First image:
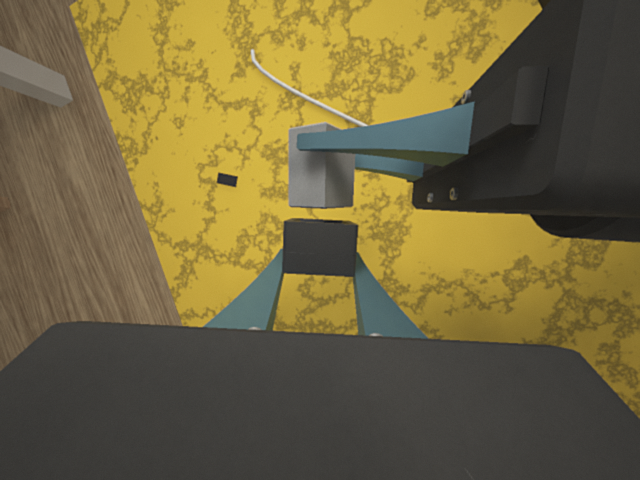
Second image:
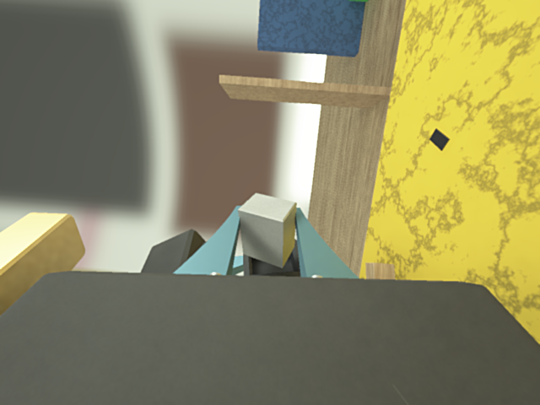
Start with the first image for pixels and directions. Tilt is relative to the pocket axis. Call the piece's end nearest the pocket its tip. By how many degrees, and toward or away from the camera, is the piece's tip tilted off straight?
3 degrees, away from the camera.
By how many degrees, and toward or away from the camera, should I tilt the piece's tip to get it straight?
3 degrees, toward the camera.
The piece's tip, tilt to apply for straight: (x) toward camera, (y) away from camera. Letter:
x
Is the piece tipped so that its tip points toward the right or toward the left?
Its tip points toward the right.
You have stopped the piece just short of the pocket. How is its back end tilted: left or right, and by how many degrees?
Left, 2°
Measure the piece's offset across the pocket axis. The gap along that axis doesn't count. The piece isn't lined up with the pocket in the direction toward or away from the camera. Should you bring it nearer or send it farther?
Farther
